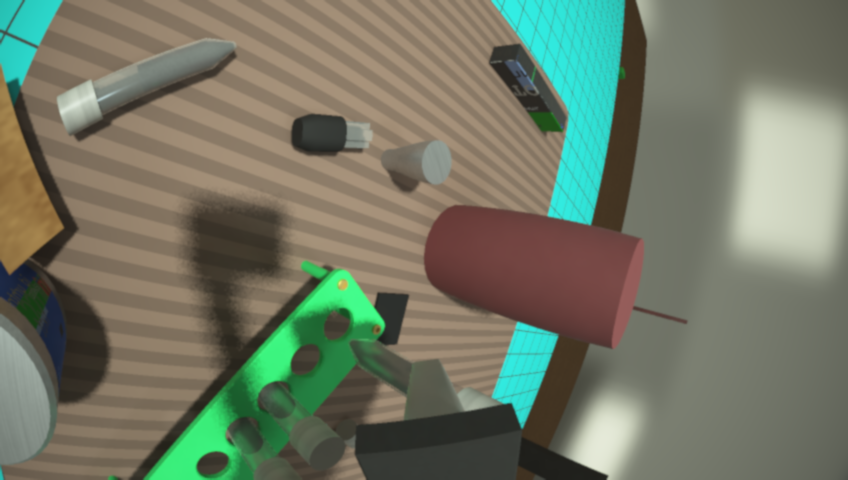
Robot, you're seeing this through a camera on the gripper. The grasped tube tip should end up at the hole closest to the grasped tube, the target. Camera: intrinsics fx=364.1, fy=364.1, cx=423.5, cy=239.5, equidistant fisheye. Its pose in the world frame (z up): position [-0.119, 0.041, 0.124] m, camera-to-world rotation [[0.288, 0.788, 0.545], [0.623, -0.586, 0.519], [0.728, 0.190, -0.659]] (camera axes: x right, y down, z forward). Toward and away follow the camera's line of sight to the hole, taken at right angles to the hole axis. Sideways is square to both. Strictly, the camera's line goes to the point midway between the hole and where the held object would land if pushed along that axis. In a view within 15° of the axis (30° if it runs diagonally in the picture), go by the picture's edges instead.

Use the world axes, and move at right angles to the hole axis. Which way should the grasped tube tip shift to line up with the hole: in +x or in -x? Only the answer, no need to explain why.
-x
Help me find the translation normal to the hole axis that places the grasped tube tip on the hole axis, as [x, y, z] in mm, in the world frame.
[-1.6, 3.0, 0.0]
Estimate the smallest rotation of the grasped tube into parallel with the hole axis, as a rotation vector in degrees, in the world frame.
[0, 0, 0]
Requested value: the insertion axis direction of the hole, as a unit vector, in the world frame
[0.00, 0.00, -1.00]
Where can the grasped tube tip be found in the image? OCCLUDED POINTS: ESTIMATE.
x=351, y=342
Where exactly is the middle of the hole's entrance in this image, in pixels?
x=340, y=325
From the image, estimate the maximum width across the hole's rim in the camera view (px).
36 px
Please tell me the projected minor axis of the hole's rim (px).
27 px
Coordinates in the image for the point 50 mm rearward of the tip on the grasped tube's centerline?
x=449, y=401
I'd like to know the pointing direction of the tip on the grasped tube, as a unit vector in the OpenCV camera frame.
[-0.73, -0.19, 0.66]
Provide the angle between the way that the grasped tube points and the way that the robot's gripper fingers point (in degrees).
42°
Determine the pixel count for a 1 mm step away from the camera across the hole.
1.8
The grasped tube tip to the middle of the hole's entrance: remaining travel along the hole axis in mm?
10.0 mm
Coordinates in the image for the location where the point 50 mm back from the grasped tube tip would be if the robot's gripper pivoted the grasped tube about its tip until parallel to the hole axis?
x=449, y=401
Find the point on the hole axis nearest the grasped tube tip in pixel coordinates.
x=354, y=334
